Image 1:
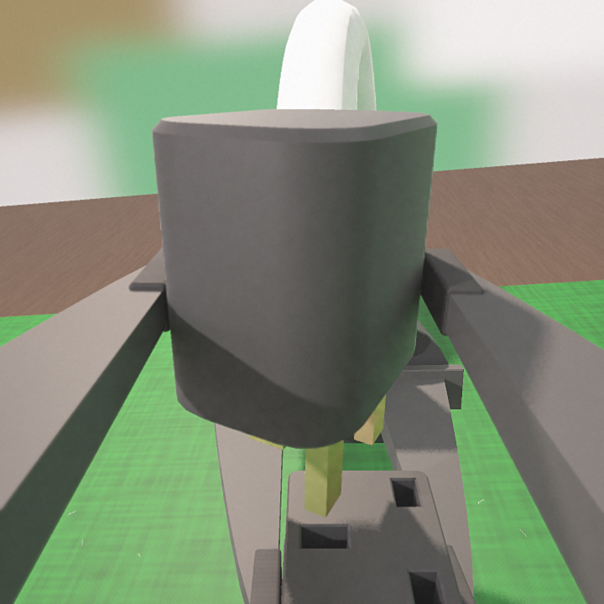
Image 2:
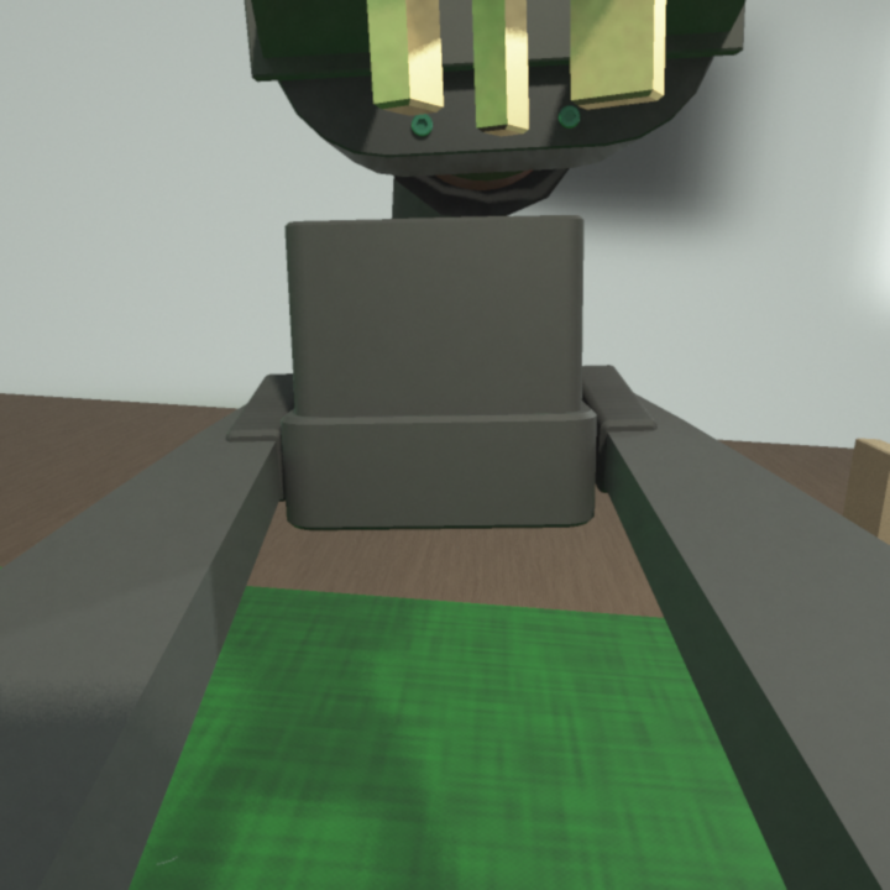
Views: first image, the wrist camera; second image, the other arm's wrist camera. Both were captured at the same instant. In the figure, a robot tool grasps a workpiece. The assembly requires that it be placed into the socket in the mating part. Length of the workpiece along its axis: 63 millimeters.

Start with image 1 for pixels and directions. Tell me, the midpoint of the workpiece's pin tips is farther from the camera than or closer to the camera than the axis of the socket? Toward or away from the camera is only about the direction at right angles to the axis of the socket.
Farther
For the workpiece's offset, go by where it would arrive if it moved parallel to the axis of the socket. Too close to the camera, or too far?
Too far.
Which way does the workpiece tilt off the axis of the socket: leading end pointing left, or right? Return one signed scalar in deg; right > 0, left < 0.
-1
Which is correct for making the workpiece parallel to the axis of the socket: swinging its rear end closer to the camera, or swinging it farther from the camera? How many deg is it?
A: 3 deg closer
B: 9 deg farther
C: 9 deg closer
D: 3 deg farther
A
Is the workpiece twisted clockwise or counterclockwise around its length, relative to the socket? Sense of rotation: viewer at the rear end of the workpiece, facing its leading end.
Clockwise
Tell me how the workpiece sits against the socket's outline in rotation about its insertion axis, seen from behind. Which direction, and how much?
Clockwise, 27 degrees
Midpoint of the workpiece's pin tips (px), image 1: (303, 451)
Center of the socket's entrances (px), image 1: (364, 535)
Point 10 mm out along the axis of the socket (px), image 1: (366, 496)
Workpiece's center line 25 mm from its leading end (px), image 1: (305, 338)
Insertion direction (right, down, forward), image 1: [0.02, 0.90, 0.43]
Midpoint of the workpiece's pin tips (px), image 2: (544, 112)
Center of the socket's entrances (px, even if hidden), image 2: (438, 230)
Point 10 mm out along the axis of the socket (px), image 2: (436, 141)
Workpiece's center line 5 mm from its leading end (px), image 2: (543, 59)
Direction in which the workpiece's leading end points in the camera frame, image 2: [0.05, 0.97, 0.24]
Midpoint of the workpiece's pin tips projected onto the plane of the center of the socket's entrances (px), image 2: (544, 220)
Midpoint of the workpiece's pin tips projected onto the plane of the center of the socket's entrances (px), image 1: (304, 492)
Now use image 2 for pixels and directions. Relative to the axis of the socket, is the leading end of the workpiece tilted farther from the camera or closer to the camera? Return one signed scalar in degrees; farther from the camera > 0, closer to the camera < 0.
3
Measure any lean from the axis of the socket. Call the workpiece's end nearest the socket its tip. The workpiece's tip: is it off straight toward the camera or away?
Away, by 3°.
